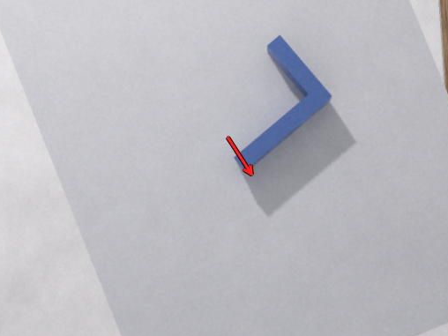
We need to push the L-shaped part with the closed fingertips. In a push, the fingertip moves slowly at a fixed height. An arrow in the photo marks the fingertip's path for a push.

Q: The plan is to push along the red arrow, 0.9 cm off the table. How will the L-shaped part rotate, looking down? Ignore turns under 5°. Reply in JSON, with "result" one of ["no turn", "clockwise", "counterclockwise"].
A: {"result": "counterclockwise"}

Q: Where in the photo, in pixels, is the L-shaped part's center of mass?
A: (286, 107)
